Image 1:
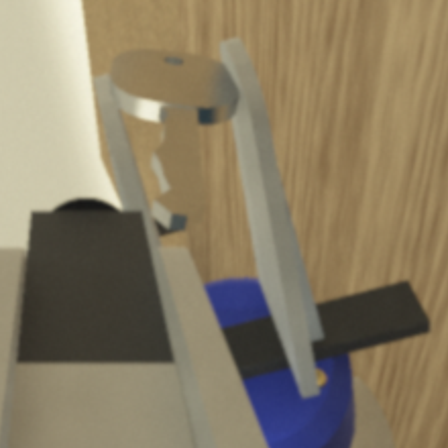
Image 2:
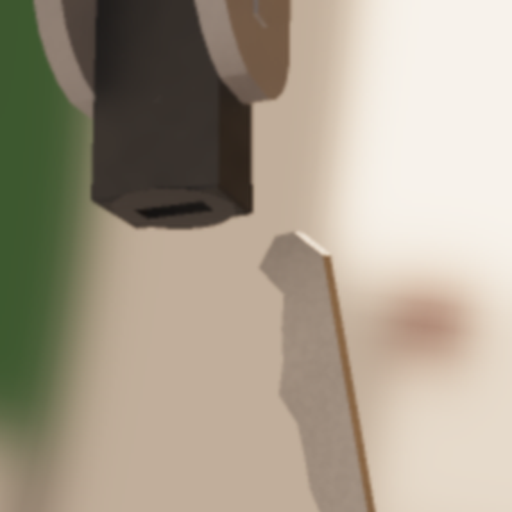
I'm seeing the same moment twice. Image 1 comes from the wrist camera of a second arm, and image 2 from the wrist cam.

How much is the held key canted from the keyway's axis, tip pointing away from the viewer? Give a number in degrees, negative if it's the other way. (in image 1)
8
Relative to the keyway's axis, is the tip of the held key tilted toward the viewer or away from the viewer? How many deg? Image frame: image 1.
Away, 8°
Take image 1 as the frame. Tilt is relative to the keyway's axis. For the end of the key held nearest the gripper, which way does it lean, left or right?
right
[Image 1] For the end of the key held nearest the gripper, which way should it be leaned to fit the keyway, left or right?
left
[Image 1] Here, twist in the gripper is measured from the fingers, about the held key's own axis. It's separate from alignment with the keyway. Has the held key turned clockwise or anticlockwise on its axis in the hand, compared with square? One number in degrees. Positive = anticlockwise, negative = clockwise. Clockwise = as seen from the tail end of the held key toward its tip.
21
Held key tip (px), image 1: (178, 222)
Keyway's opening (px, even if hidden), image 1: (86, 243)
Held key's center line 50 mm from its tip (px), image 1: (173, 77)
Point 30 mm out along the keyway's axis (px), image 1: (81, 164)
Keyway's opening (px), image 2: (174, 209)
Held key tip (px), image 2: (289, 235)
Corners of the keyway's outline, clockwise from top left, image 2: (133, 209), (202, 200), (214, 210), (147, 218)
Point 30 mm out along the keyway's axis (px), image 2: (171, 478)
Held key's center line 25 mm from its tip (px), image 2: (328, 461)
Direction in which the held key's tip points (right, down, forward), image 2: [-0.17, -0.98, 0.06]
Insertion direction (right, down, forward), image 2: [-0.03, -0.98, 0.19]
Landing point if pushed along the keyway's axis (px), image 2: (288, 199)
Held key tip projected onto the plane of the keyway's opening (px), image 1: (182, 235)
